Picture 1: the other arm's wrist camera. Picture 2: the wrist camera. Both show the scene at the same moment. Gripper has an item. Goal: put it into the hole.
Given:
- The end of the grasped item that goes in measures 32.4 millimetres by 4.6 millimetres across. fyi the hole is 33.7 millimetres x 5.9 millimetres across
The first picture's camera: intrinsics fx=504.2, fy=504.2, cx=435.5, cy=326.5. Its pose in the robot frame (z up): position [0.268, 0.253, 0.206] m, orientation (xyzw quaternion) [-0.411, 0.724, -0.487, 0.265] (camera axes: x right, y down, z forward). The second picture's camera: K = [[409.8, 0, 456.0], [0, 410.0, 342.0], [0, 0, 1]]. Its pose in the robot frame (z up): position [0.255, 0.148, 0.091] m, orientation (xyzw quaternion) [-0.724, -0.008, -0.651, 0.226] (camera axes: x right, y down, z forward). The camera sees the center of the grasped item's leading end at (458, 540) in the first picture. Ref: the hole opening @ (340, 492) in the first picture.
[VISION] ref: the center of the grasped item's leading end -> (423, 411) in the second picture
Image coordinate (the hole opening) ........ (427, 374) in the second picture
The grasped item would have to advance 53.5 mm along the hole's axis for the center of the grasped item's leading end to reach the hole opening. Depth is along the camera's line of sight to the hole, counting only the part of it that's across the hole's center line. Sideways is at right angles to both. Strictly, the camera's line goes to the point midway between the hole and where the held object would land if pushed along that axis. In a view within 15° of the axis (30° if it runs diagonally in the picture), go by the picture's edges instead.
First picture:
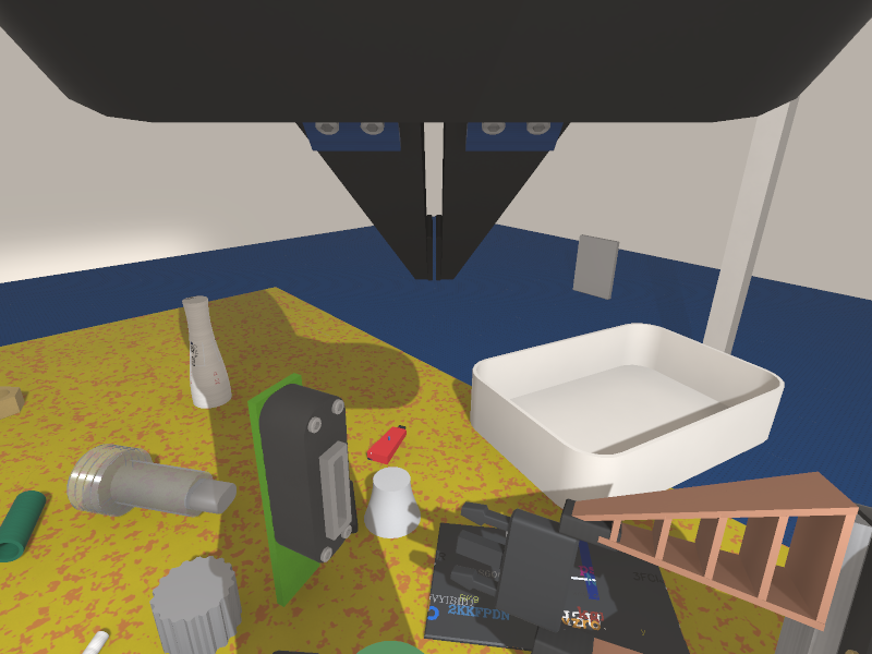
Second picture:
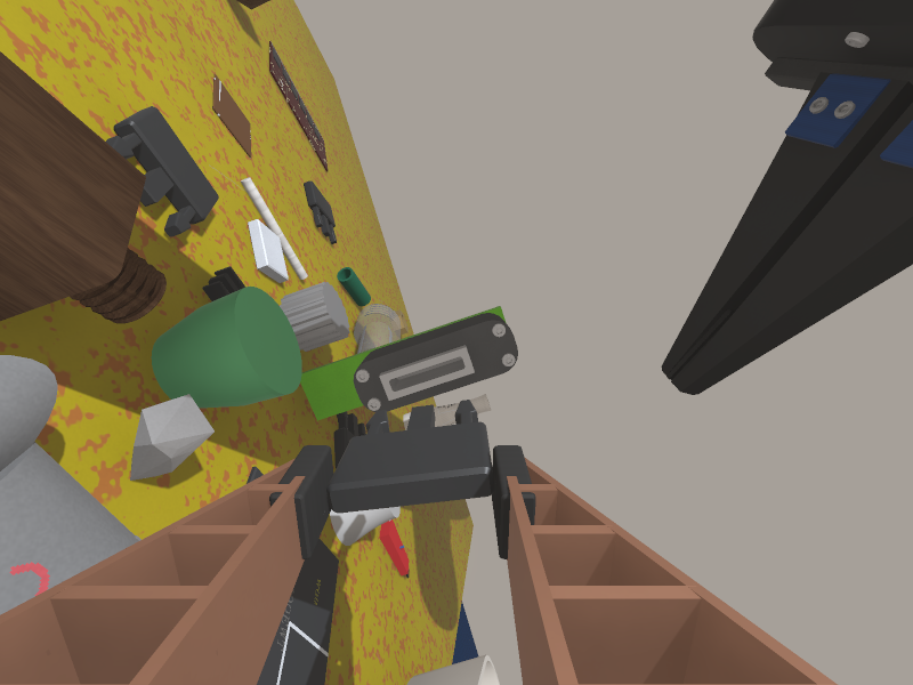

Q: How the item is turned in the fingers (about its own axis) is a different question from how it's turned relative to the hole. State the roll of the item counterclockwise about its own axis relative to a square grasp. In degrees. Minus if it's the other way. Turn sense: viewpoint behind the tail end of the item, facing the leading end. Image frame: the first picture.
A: +8

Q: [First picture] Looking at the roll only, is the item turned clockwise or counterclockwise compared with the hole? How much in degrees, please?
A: 11 deg clockwise

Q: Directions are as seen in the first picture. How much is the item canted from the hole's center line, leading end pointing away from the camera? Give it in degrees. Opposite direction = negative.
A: -4

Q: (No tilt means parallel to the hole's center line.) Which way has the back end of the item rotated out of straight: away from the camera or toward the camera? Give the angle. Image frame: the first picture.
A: Away from the camera, 4°

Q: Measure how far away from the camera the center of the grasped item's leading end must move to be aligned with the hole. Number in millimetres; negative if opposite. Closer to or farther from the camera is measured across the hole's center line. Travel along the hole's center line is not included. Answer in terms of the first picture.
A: +4.8

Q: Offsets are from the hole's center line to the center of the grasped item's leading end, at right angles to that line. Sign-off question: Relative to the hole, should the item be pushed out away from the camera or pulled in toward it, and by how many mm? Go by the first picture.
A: Out away from the camera, 4.8 mm
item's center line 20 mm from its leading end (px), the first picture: (512, 561)
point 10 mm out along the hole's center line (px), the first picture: (361, 500)
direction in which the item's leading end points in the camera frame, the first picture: [-0.92, -0.20, 0.34]
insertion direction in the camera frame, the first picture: [-0.90, -0.18, 0.40]
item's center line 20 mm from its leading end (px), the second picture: (418, 446)
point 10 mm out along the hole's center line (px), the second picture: (425, 381)
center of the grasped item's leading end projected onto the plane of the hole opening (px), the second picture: (430, 364)
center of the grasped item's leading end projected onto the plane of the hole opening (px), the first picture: (334, 492)
